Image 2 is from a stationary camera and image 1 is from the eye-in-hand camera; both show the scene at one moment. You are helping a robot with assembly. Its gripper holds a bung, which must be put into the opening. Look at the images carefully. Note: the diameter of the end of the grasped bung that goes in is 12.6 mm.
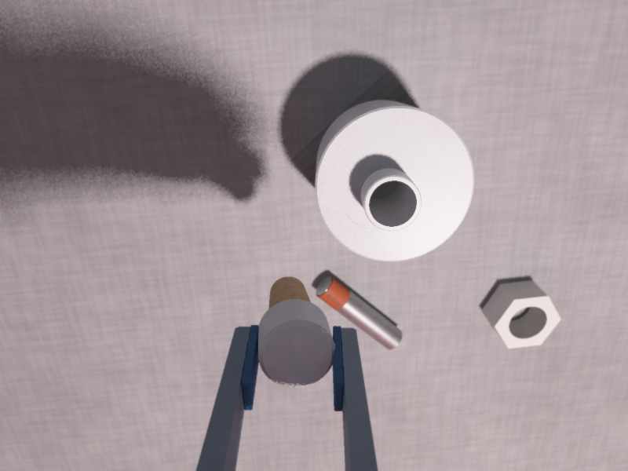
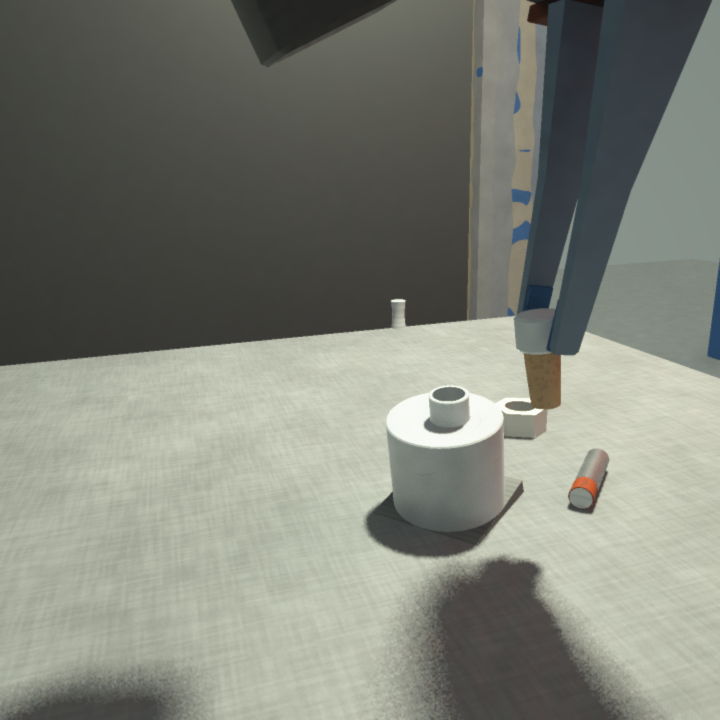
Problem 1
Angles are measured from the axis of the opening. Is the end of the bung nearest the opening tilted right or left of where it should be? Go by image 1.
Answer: left

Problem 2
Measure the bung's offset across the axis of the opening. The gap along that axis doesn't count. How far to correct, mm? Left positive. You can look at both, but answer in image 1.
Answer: -32.7 mm

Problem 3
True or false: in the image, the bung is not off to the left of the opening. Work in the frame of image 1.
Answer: False

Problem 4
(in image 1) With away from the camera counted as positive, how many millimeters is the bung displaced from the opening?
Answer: 22.8 mm

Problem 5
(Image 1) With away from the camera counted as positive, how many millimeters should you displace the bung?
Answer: -22.8 mm
